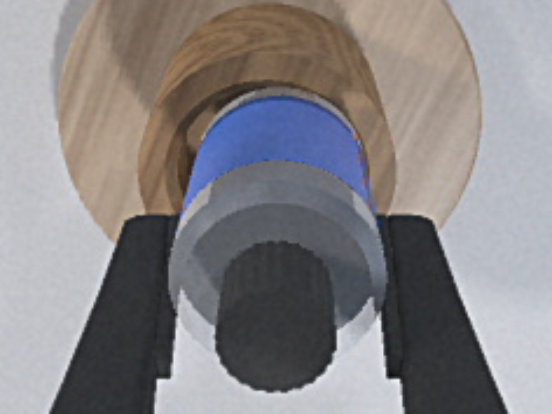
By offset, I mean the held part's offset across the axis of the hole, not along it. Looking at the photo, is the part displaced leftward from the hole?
No
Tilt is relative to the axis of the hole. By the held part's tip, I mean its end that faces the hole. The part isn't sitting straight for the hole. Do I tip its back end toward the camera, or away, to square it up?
Away
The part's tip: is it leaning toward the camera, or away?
away
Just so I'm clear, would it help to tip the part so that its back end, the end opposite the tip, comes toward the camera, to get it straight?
No
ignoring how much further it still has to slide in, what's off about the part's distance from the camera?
it's too close
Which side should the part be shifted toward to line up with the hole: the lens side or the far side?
the far side
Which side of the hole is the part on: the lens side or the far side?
the lens side
